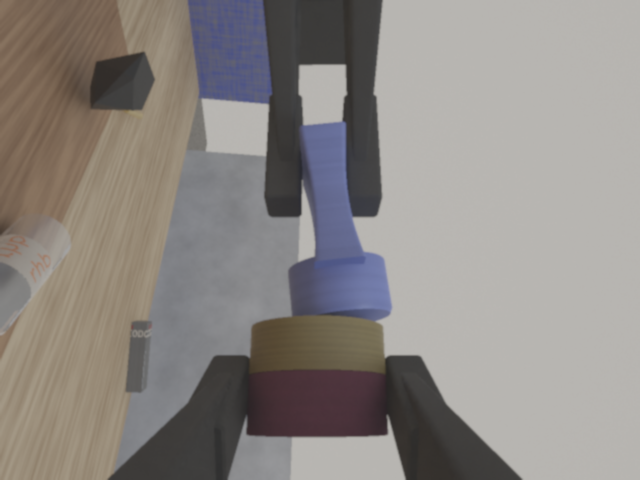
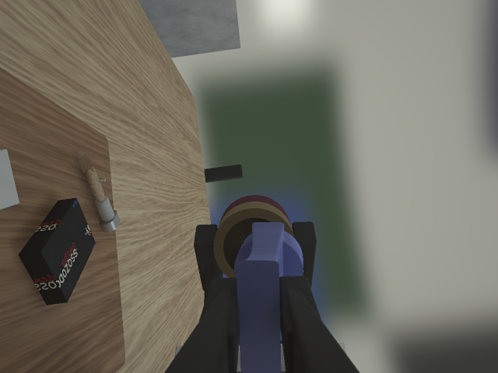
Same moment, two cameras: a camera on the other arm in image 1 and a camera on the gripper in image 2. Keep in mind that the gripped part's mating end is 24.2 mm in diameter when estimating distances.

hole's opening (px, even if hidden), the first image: (317, 328)
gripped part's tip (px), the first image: (342, 319)
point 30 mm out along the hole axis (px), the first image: (317, 215)
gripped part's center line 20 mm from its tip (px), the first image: (332, 241)
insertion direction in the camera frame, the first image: [0.00, 0.94, -0.35]
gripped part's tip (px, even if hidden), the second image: (271, 256)
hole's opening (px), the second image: (254, 248)
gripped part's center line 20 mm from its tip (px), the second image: (266, 279)
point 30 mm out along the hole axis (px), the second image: (254, 282)
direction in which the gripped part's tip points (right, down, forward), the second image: [0.13, -0.20, 0.97]
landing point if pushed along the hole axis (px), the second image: (270, 255)
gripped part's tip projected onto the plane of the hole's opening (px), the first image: (343, 326)
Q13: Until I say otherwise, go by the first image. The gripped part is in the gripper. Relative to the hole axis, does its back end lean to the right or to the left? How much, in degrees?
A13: 6° left
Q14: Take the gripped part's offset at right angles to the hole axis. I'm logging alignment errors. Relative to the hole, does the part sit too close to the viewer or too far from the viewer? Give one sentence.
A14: It sits too close to the viewer.
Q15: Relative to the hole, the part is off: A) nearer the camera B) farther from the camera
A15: A
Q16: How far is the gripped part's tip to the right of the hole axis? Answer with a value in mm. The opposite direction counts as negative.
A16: 6.2
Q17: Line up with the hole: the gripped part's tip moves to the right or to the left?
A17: left
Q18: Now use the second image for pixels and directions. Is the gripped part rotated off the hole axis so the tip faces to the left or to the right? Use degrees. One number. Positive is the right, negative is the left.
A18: 6
